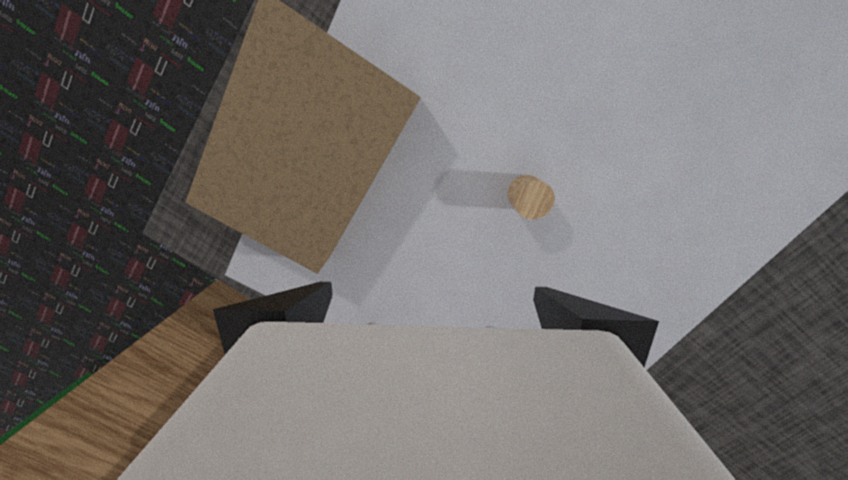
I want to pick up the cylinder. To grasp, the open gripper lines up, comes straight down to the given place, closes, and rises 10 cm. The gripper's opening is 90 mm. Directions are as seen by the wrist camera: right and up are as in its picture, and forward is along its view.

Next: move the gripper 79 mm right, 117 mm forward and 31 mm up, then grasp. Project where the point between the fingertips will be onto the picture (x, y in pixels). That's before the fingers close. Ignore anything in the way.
(526, 228)

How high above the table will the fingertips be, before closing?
3 mm

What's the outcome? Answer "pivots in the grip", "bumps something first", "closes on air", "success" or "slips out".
closes on air
